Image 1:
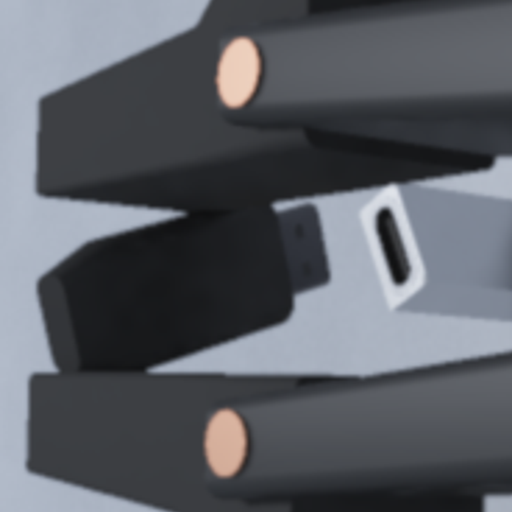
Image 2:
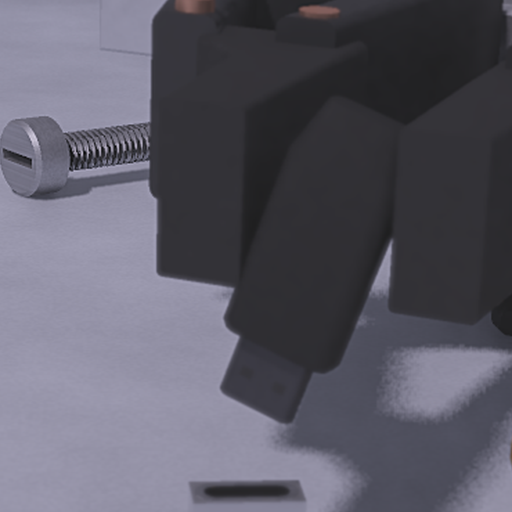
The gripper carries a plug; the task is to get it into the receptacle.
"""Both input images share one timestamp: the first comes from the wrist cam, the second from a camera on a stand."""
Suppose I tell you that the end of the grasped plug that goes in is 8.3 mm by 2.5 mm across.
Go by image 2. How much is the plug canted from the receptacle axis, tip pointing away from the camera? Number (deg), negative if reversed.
+2
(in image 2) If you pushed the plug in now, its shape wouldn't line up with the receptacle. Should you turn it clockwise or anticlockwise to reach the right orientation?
Turn it anticlockwise.
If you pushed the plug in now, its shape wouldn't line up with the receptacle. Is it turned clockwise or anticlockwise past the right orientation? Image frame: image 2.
It's turned clockwise past it.
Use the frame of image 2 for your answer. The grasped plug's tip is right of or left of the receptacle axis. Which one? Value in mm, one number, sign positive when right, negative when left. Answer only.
+1
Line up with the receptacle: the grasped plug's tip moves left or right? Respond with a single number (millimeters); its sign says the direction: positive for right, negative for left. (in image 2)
-1
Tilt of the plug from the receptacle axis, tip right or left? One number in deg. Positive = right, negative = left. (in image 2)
-18
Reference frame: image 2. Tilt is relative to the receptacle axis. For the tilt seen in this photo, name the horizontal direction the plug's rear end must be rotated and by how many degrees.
Left, 18°
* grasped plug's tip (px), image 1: (318, 243)
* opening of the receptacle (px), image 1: (392, 246)
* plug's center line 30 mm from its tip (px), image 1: (77, 318)
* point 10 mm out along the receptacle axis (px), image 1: (315, 236)
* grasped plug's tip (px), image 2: (255, 406)
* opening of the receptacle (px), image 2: (247, 491)
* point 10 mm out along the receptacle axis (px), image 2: (250, 400)
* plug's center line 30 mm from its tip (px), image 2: (364, 135)
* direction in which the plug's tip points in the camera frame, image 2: [-0.36, 0.87, 0.33]
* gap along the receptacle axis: 9 mm
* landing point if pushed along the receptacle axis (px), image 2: (252, 492)
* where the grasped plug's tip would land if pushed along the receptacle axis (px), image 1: (391, 252)
